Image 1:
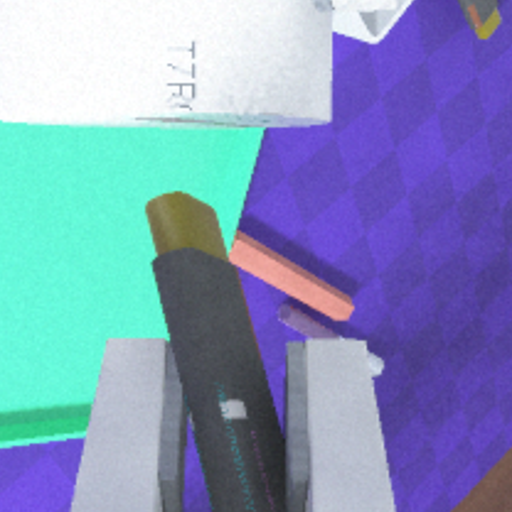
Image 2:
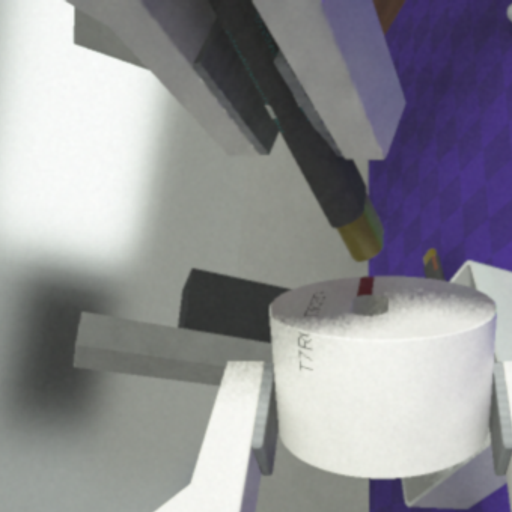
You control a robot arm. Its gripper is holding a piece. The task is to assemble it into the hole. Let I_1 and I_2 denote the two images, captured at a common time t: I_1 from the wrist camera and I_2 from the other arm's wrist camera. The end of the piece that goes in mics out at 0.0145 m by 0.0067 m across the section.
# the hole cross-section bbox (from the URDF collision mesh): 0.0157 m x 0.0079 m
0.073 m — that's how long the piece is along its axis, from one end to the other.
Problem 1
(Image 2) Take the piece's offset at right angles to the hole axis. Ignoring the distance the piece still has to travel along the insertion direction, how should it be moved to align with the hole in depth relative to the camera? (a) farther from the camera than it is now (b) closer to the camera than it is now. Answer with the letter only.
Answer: b

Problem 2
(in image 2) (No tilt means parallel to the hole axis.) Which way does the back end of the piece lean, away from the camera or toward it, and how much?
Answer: Toward the camera, 14 degrees.

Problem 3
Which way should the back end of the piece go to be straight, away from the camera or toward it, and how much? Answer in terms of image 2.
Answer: Away from the camera, 14 degrees.

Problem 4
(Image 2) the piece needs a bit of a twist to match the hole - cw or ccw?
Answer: ccw

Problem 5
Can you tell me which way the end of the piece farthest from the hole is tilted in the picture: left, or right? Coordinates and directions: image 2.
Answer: Left

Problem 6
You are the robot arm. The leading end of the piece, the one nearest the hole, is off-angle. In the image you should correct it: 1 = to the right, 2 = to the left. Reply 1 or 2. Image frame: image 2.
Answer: 2

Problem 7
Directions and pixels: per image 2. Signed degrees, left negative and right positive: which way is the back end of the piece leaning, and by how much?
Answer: -25°

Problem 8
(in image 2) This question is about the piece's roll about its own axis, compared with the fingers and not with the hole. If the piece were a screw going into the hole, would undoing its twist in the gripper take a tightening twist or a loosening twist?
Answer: It would take a tightening twist of 25 degrees.

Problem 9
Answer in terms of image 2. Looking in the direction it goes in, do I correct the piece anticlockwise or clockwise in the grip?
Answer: clockwise

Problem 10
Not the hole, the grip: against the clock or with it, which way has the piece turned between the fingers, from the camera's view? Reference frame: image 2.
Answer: against
